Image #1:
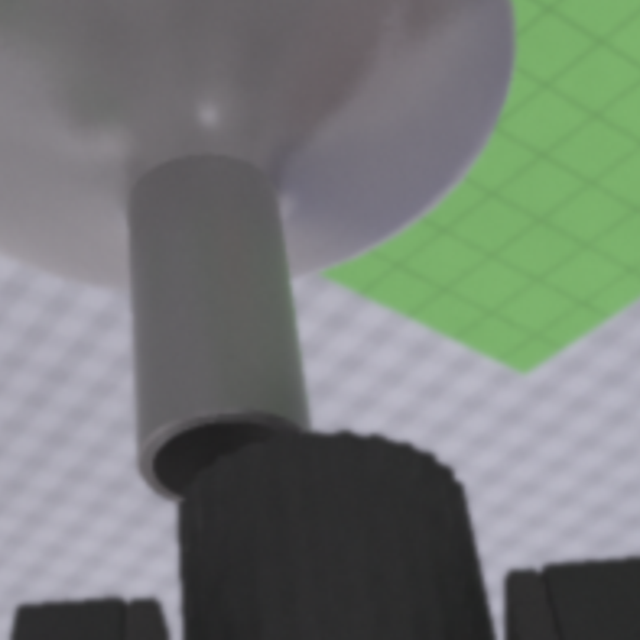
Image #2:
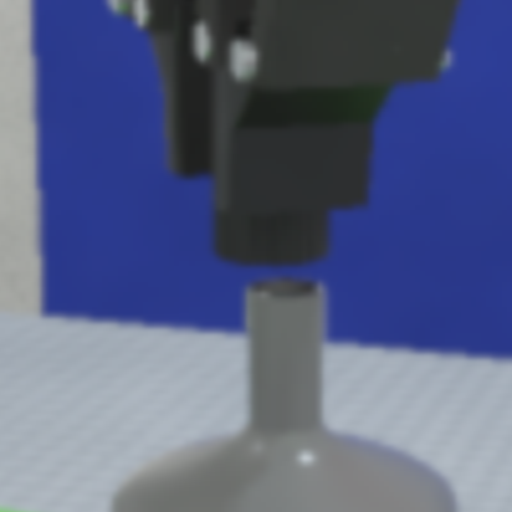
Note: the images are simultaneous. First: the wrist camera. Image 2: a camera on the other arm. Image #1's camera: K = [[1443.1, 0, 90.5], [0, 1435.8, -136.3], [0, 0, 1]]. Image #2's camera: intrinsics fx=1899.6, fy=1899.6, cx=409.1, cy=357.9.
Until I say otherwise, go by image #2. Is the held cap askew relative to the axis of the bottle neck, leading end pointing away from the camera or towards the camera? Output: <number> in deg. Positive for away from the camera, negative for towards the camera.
1
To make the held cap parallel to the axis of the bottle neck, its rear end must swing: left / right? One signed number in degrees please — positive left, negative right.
0
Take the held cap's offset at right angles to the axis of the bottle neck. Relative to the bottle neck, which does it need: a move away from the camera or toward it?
toward
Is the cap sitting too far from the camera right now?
Yes
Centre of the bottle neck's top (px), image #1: [226, 464]
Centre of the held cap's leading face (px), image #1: [320, 512]
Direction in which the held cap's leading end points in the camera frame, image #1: [0.00, -0.59, 0.81]
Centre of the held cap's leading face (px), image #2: [270, 252]
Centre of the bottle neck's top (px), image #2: [285, 287]
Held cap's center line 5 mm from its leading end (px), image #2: [270, 217]
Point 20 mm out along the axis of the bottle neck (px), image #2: [285, 145]
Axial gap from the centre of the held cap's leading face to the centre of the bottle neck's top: 3.8 mm
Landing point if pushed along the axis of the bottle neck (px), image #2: [270, 278]
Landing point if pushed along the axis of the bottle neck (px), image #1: [311, 451]
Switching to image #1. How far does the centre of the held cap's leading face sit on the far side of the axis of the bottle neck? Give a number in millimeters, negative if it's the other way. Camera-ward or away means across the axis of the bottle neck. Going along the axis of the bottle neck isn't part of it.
-0.6
